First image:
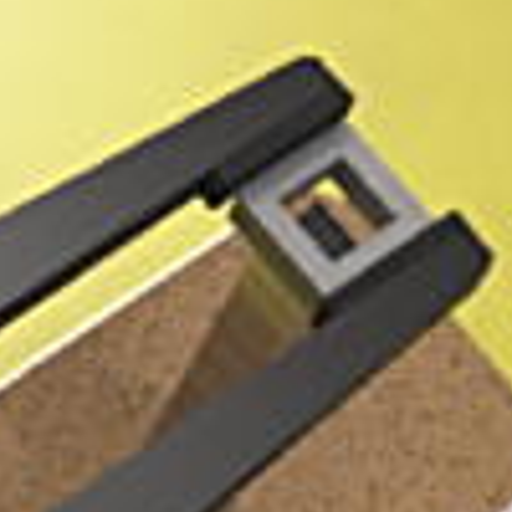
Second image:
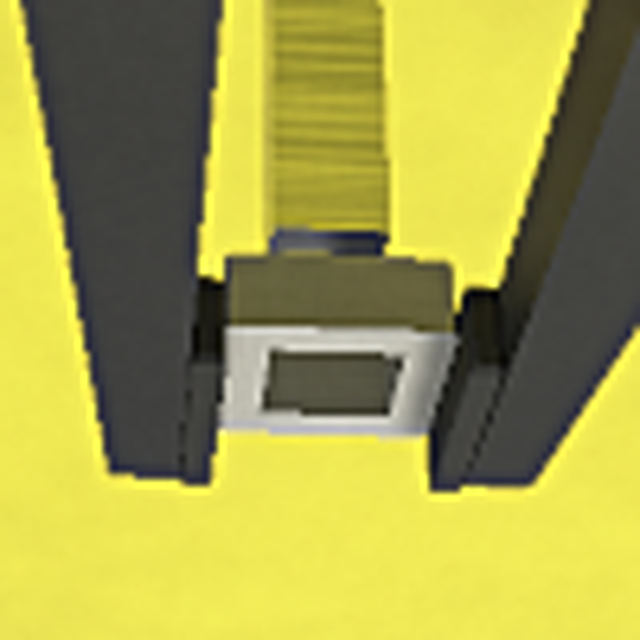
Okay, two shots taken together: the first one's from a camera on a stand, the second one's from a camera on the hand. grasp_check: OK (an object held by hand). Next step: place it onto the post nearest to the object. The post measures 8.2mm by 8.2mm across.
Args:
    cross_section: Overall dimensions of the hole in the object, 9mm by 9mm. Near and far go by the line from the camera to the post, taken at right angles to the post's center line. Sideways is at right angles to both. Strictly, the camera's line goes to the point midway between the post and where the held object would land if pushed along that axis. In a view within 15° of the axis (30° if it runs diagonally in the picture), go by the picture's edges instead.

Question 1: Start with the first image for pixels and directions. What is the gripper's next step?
It's lined up and straight, so guide it straight on.
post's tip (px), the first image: [315, 249]
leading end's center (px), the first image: [324, 232]
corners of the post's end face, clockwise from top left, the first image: [261, 240], [319, 200], [369, 257], [311, 297]
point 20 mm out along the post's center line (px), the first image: [363, 170]
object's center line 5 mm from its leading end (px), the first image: [335, 212]
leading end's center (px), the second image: [329, 310]
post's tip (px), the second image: [325, 261]
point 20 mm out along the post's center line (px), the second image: [329, 521]
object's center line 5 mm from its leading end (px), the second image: [330, 373]
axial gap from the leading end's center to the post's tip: 4 mm
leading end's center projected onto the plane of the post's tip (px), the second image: [328, 262]
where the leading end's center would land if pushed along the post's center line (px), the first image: [315, 247]
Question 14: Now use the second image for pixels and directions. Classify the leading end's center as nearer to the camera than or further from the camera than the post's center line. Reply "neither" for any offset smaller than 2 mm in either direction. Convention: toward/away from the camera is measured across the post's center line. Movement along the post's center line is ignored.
neither
